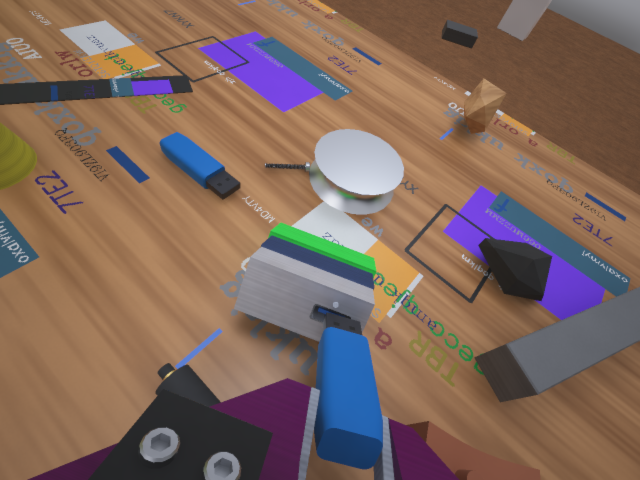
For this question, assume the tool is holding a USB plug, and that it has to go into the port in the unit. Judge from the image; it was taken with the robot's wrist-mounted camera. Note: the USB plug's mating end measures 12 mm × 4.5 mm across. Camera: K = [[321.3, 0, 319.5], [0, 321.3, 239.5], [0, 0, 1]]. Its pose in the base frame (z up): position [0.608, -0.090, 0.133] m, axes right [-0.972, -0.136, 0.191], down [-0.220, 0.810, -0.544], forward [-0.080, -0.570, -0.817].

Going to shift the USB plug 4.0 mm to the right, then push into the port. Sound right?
No. That move goes the wrong way. Tilt the USB plug's tail end 5° to the left and 3° nearer to the camera, pivoting on its tip. Roll it 3° clockwise, as seen from its tail end. Move the USB plug 4.0 mm to the left. Then slide it straight in.

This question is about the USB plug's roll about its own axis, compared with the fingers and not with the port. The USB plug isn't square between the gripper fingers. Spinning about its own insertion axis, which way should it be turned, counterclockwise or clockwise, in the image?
clockwise

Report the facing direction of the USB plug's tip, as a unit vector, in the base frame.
[-0.04, -0.79, -0.61]

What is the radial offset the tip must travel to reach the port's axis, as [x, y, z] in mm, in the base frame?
[4.0, -0.3, -0.5]

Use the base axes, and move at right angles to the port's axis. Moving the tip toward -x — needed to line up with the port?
no

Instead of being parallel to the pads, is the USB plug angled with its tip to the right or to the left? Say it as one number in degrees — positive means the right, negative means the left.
-6

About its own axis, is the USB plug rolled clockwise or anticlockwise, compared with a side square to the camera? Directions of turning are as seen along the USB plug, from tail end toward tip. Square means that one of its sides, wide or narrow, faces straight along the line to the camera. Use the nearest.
clockwise
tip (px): [341, 322]
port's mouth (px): [330, 317]
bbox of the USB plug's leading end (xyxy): [322, 311, 360, 332]
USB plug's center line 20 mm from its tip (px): [344, 361]
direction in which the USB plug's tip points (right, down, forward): [0.03, -0.30, 0.95]
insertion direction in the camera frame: [0.11, -0.24, 0.97]
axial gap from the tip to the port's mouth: 1.2 mm
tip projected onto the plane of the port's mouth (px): [341, 320]
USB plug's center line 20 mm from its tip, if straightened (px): [338, 356]
